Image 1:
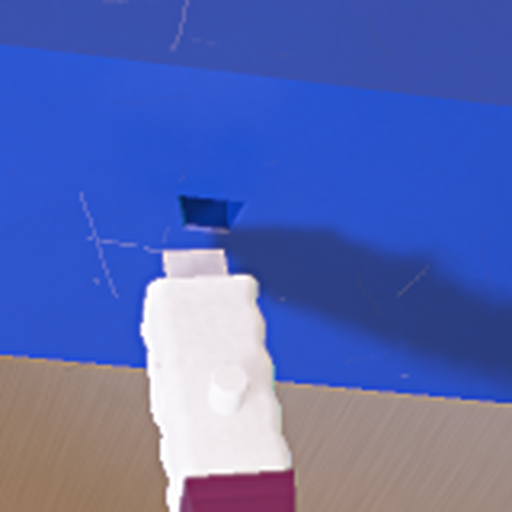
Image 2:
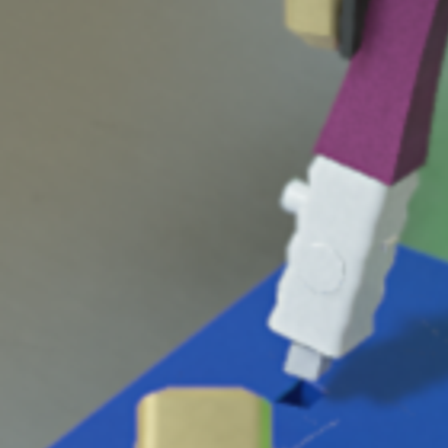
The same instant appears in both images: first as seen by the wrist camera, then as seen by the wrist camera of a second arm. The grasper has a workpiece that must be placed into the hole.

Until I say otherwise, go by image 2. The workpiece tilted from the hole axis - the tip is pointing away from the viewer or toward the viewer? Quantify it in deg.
Toward, 5°
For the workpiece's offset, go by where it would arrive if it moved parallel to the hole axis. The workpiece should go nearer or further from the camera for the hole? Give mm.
Further, 1.9 mm.
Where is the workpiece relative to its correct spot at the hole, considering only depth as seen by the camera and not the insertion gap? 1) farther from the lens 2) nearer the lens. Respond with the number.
2
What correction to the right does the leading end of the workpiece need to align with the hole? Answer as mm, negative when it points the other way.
-0.4
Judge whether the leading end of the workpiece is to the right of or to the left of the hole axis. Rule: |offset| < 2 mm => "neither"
neither
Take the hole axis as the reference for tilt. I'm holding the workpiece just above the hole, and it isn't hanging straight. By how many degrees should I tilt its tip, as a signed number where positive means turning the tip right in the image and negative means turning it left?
10°
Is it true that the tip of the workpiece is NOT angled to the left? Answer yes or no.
no
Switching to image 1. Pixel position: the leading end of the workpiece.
(190, 261)
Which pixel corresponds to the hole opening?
(210, 215)
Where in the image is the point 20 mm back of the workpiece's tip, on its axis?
(225, 459)
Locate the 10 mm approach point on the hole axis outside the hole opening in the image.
(211, 298)
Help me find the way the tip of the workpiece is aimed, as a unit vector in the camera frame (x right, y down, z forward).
[-0.16, -0.85, 0.51]
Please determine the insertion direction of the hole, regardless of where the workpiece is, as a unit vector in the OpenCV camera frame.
[-0.03, -0.78, 0.63]
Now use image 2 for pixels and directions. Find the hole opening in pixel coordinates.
(303, 394)
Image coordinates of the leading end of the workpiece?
(309, 368)
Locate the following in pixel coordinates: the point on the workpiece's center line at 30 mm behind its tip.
(386, 100)
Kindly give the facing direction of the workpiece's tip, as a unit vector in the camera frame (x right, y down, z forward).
[-0.22, 0.84, 0.49]
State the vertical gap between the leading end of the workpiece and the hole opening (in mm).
4.5 mm
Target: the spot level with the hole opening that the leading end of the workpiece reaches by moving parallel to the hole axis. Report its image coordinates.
(305, 405)
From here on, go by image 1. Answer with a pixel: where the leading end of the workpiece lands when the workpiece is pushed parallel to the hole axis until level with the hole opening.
(190, 224)
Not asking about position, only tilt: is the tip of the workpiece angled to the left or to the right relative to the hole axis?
Left
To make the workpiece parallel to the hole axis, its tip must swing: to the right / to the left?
Right
